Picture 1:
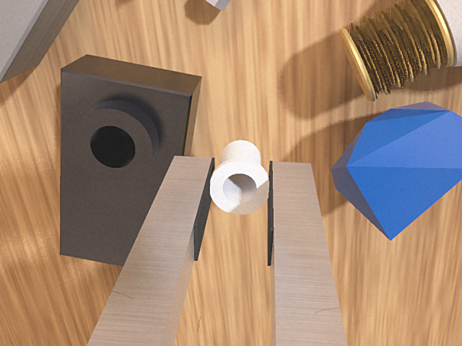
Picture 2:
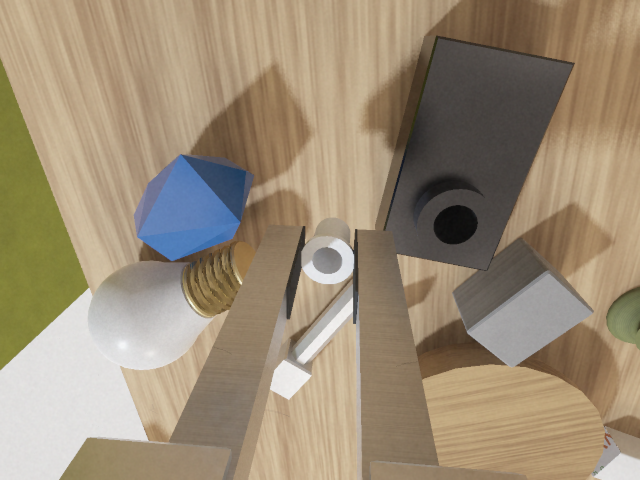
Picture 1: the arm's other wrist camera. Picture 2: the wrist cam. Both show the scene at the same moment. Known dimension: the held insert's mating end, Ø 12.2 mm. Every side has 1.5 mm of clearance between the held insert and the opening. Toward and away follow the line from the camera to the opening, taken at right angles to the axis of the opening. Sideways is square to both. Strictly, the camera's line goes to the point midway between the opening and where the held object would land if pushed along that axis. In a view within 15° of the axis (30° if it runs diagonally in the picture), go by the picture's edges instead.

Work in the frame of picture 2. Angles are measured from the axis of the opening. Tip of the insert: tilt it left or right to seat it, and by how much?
Left by 2°
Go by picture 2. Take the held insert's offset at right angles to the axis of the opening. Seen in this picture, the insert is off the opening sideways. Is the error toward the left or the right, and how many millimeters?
Toward the left, 41.8 mm
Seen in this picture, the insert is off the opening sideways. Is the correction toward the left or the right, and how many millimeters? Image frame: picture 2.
Toward the right, 41.8 mm
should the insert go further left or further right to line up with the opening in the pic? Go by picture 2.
further right
